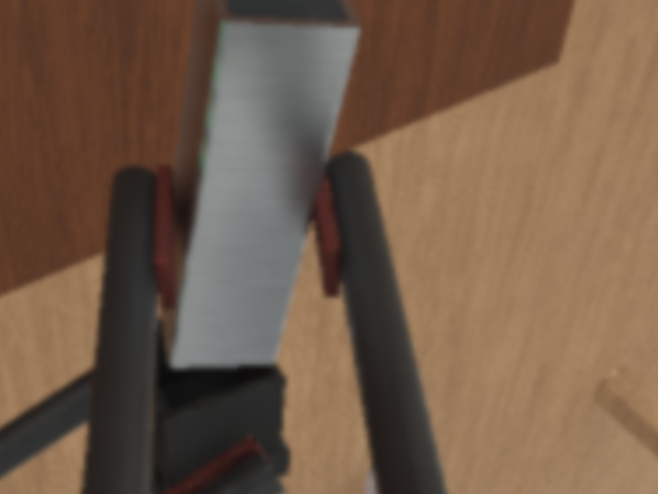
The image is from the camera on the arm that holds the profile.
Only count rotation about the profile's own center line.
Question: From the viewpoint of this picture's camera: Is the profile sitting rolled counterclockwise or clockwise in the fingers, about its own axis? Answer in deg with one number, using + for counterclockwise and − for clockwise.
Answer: 6

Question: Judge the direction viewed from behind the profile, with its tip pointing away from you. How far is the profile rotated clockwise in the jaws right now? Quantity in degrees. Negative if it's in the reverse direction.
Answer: -6

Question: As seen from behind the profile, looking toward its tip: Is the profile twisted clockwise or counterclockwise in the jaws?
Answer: Counterclockwise

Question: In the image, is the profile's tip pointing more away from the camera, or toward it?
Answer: Away
